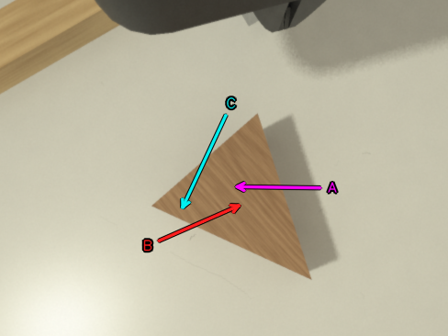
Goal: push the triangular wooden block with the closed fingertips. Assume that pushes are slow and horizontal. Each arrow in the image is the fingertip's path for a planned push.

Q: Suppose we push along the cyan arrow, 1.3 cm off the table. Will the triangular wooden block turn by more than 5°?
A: Yes
